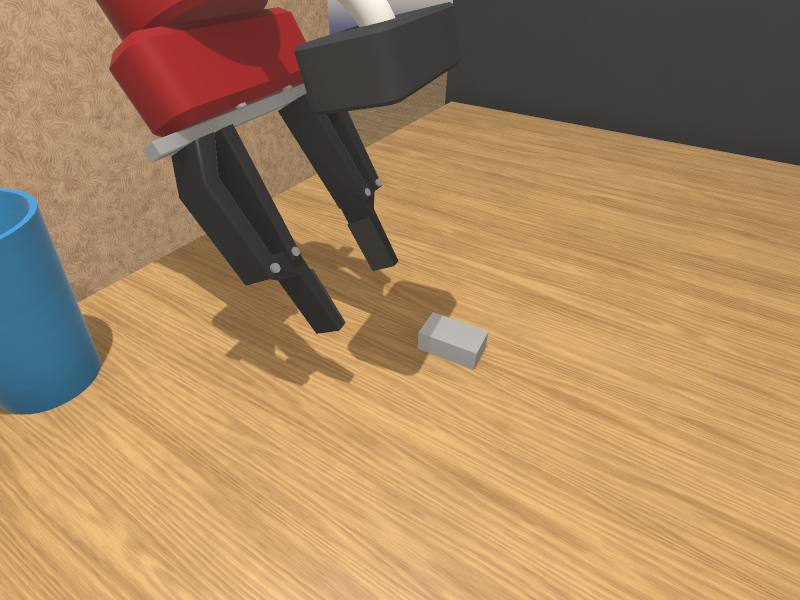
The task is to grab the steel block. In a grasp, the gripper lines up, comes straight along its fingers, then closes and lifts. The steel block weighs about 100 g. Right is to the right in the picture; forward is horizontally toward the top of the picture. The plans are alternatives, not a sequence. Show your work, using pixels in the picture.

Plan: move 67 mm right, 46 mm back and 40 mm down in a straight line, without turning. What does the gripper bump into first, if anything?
Path of the gripper's tip: (360, 294) to (476, 400)
Height above the table: 46 mm to 6 mm
After 61 mm, a finger hits the steel block at (446, 328).
Answer: The steel block

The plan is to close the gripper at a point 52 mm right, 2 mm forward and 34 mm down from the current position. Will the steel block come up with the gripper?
Open fingertips: (426, 365) and (459, 308)
Their height above the table: 12 mm
Way in: clear.
The fingers overlap it by 8 mm from their tips.
Width at the pads: 22 mm
Once gripped, the pads press on it head-on.
Weight: about 100 g
Center of mass: (452, 340)
The pads can hold that.
Answer: Yes
